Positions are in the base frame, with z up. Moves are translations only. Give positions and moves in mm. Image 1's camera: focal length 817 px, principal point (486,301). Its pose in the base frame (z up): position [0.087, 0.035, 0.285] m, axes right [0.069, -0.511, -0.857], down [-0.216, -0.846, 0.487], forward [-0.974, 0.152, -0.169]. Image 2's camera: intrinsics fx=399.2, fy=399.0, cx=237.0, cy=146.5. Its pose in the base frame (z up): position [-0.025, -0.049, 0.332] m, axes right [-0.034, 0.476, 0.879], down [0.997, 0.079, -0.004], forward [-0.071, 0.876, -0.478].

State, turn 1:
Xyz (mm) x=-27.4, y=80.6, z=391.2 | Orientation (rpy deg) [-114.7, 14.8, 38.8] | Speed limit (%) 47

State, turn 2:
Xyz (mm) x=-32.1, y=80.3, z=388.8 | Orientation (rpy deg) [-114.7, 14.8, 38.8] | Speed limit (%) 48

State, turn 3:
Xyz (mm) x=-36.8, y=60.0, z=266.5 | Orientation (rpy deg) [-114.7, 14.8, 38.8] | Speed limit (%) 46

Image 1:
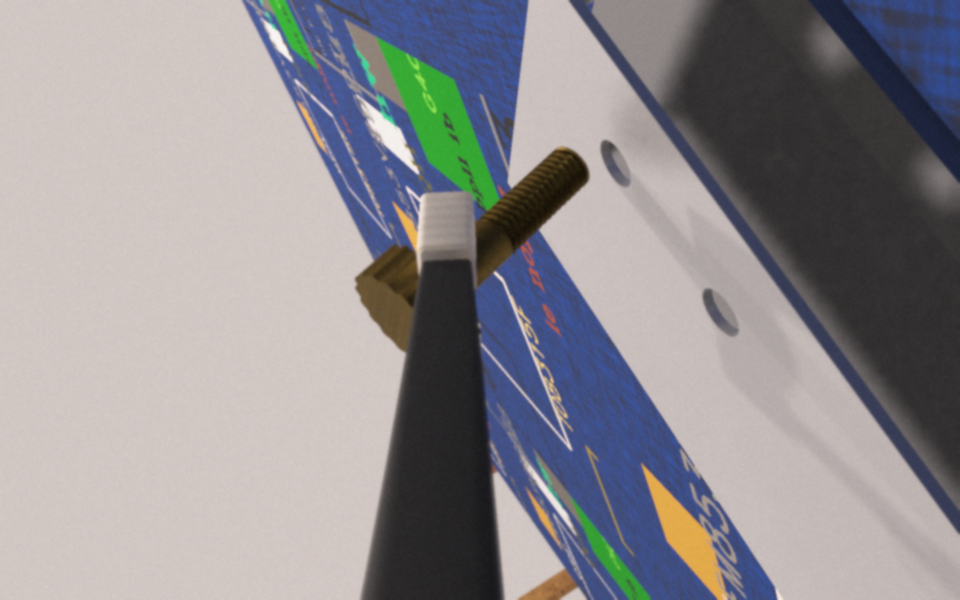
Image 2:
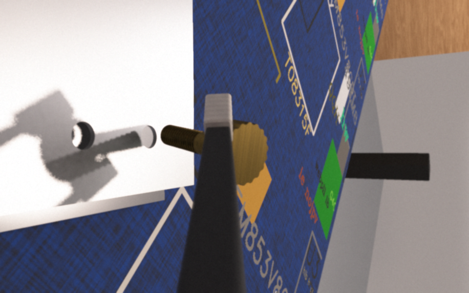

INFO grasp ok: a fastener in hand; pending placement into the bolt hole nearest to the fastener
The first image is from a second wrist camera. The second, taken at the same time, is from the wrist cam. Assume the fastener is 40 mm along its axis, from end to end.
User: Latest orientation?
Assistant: [-114.7, 14.8, 38.8]
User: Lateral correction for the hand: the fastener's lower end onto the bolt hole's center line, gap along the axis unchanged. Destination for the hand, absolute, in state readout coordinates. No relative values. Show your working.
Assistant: Now at x=-36.8, y=60.0, z=266.5
Move by x=1.1, y=-3.6, z=0.0
x: -36.8 + 1.1 = -35.7
y: 60.0 - 3.6 = 56.4
z: 266.5 + 0.0 = 266.5
Answer: x=-35.7, y=56.4, z=266.5
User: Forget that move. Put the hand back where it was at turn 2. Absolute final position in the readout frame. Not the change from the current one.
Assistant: x=-32.1, y=80.3, z=388.8
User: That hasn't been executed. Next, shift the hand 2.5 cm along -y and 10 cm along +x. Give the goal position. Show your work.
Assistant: Now at x=-36.8, y=60.0, z=266.5
Move by x=100.0, y=-25.0, z=0.0
x: -36.8 + 100.0 = 63.2
y: 60.0 - 25.0 = 35.0
z: 266.5 + 0.0 = 266.5
Answer: x=63.2, y=35.0, z=266.5
